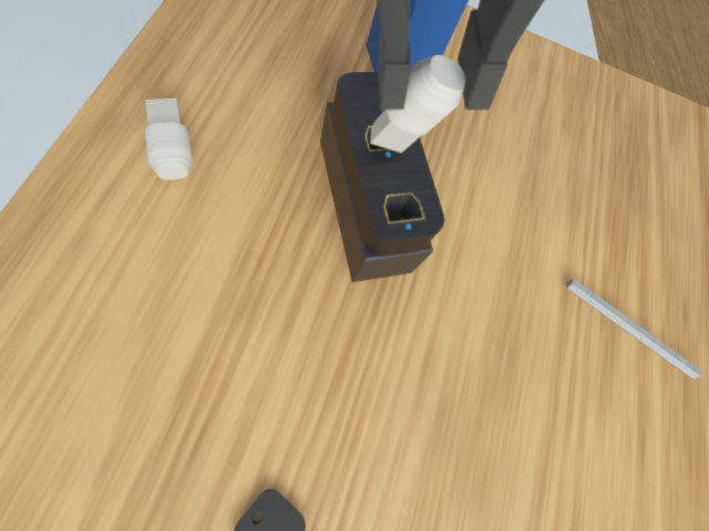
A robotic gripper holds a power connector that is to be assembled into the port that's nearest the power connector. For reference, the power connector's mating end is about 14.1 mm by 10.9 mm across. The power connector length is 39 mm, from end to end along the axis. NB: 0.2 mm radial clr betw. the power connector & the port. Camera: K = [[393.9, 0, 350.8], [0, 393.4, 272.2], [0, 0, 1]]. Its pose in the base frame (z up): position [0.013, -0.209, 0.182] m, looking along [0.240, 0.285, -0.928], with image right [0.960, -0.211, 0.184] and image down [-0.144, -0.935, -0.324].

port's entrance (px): (383, 137)
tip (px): (386, 136)
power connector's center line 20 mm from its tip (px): (414, 107)
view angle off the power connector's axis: 44 degrees
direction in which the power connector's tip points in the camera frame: [-0.43, 0.21, 0.88]
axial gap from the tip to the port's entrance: 6 mm
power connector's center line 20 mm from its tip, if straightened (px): (401, 99)
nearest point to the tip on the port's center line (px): (387, 128)
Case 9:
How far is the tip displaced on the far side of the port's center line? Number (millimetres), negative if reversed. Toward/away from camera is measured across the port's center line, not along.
-4
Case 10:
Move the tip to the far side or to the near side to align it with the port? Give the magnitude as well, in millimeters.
4 mm to the far side
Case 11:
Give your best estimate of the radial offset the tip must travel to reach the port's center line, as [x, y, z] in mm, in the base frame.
[1.4, 3.7, 0.0]
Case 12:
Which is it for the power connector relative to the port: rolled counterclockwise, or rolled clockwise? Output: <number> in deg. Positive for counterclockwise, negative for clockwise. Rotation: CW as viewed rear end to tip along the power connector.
-13
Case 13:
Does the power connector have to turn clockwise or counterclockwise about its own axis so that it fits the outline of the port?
counterclockwise
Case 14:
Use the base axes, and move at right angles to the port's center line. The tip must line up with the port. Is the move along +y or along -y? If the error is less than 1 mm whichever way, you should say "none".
+y
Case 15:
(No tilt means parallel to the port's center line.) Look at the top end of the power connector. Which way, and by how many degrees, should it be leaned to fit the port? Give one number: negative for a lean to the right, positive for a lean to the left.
+16°
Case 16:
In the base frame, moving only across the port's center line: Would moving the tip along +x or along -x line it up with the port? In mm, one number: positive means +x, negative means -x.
+1
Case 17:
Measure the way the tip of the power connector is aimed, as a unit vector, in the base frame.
[-0.23, 0.14, -0.96]
